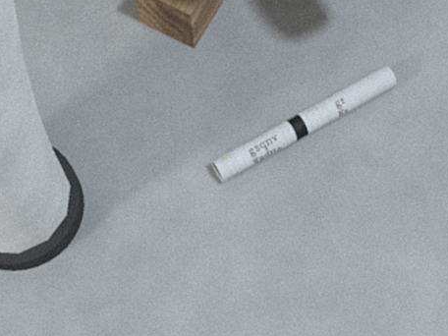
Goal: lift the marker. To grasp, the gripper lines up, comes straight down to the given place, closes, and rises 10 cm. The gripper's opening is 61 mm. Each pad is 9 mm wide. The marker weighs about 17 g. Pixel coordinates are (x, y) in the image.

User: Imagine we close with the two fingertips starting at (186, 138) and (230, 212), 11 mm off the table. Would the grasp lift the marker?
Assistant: No
